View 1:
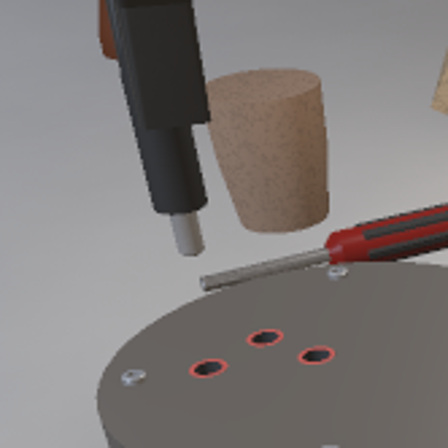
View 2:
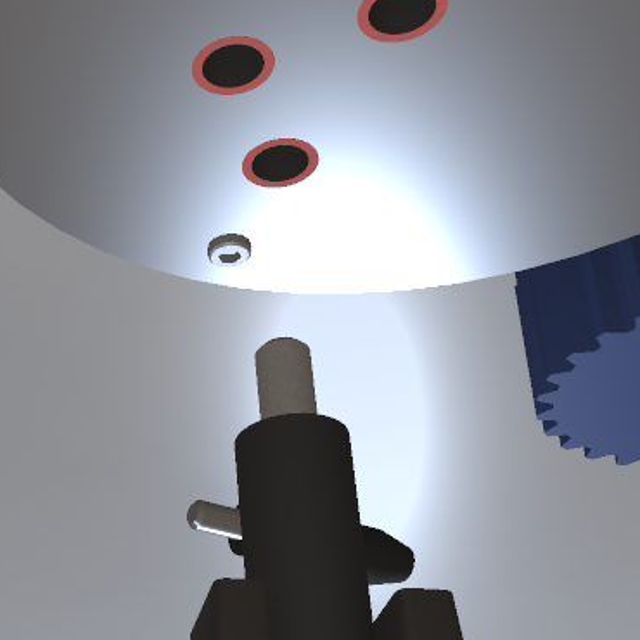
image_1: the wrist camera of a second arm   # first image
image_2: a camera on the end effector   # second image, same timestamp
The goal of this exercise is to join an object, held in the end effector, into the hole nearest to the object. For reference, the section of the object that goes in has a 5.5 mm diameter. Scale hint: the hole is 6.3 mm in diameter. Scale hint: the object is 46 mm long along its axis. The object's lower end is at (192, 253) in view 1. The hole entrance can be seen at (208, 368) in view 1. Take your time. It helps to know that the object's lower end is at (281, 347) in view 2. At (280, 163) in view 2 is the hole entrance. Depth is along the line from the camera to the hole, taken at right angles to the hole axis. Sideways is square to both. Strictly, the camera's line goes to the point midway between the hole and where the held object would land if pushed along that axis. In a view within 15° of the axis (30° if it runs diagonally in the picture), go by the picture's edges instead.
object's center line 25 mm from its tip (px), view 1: (165, 139)
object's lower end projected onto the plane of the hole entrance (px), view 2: (266, 146)
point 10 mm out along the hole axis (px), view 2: (285, 235)

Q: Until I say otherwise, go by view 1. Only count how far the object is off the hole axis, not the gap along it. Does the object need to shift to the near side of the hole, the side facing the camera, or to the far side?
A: near

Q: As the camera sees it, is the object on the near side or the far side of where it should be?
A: the far side
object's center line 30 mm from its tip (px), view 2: (309, 619)
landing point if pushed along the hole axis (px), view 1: (218, 361)
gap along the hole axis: 26.4 mm
